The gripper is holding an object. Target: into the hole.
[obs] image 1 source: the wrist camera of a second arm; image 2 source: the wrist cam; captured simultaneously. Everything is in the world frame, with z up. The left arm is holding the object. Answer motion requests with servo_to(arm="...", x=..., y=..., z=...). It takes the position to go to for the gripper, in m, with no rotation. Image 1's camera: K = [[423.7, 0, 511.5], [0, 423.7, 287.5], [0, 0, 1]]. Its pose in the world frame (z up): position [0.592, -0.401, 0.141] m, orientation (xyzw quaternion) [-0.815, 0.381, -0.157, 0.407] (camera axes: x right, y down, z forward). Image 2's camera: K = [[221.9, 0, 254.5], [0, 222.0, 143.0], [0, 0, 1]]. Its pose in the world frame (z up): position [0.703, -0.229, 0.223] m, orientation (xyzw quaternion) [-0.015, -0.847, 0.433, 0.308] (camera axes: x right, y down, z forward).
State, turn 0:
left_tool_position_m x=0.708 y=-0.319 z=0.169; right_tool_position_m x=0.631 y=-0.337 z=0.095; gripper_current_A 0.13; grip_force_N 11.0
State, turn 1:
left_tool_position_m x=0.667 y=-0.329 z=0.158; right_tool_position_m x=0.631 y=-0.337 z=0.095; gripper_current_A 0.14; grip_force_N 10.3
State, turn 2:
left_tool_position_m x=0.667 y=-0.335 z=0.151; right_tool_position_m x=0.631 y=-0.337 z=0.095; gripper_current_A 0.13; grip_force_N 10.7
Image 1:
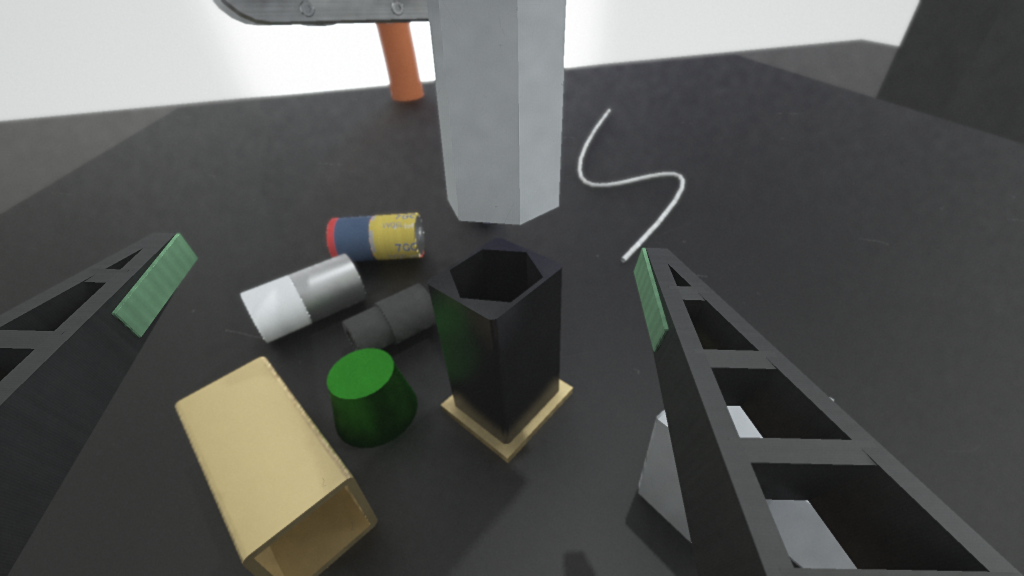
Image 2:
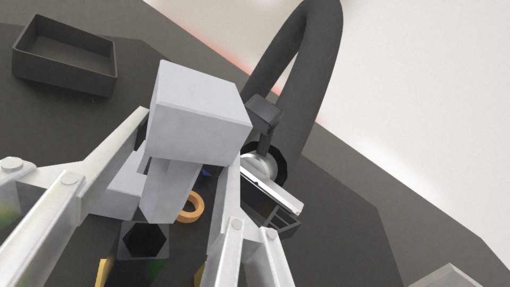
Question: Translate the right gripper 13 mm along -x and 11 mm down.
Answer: servo_to(arm="right", x=0.618, y=-0.337, z=0.084)

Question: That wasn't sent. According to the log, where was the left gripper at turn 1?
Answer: x=0.667 y=-0.329 z=0.158

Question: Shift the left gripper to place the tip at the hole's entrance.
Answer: servo_to(arm="left", x=0.670, y=-0.327, z=0.124)

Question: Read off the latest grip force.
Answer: 10.7 N
